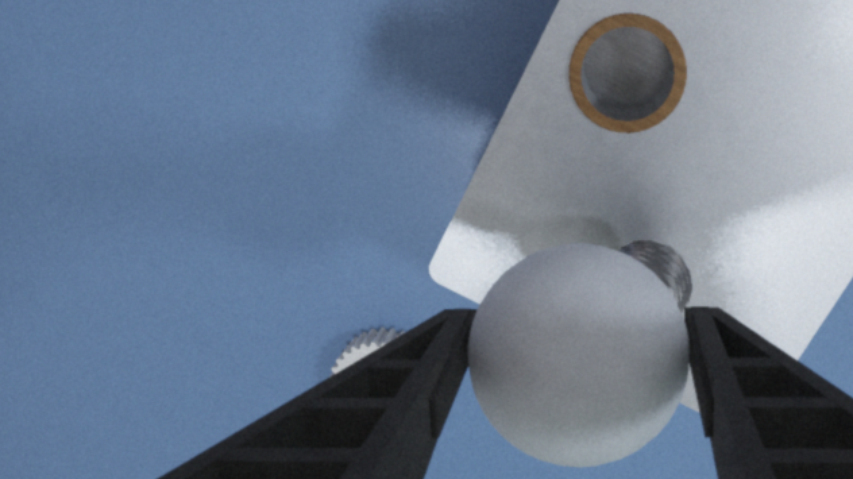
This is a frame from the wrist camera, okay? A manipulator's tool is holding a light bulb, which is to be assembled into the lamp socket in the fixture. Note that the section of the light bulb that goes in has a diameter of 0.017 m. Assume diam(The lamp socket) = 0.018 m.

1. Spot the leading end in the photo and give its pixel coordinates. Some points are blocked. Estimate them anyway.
(651, 279)

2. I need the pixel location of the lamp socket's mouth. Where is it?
(627, 74)

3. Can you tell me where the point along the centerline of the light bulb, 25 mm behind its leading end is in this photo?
(606, 325)

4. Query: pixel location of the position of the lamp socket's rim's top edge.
(628, 26)

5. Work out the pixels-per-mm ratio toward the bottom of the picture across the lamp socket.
5.3

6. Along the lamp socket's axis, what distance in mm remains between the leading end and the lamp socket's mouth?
Unclear from nearly end-on: about 11 to 29 mm. A side view would help.

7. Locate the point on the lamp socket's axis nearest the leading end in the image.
(628, 83)

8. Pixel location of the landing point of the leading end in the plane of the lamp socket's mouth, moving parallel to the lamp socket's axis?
(648, 256)

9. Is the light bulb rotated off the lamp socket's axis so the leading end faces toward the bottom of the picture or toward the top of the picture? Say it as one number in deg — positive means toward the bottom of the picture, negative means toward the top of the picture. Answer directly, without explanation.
0

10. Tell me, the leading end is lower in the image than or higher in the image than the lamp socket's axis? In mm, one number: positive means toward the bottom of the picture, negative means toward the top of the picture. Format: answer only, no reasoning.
+36.8

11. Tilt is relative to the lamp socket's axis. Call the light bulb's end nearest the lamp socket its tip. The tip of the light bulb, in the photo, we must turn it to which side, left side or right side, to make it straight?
left

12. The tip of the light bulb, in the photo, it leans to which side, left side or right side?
right

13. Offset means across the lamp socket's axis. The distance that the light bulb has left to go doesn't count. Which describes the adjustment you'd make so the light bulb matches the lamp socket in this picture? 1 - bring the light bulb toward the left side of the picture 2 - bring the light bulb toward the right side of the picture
1

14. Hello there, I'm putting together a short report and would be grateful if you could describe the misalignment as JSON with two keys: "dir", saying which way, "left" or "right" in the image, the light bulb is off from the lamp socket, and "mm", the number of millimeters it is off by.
{"dir": "right", "mm": 5.1}
